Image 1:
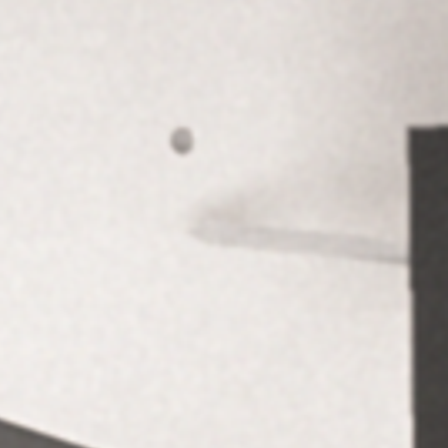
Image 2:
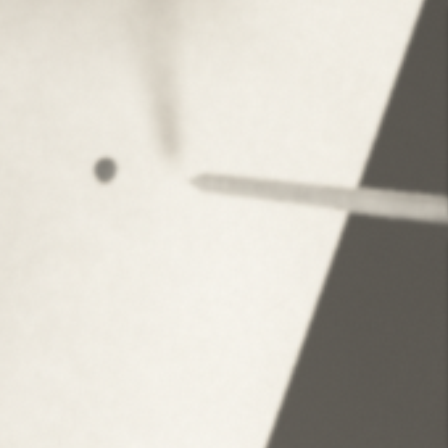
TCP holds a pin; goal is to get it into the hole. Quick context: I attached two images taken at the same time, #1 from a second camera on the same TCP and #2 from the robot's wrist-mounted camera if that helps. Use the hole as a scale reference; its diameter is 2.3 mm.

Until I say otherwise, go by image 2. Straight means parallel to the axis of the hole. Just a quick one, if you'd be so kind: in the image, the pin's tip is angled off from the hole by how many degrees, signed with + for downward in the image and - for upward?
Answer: +4°

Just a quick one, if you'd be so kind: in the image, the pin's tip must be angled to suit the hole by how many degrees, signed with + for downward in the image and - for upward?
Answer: -4°

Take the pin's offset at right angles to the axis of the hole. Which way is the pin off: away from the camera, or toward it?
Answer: away

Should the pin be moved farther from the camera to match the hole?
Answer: No

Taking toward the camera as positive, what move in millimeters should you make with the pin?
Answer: 7.1 mm
